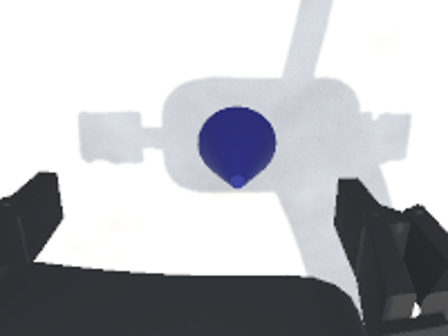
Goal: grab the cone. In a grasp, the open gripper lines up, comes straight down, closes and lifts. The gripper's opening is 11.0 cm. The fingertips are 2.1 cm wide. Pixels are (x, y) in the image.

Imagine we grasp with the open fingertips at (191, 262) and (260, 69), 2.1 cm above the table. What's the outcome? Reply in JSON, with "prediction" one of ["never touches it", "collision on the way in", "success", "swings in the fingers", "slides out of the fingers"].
{"prediction": "success"}
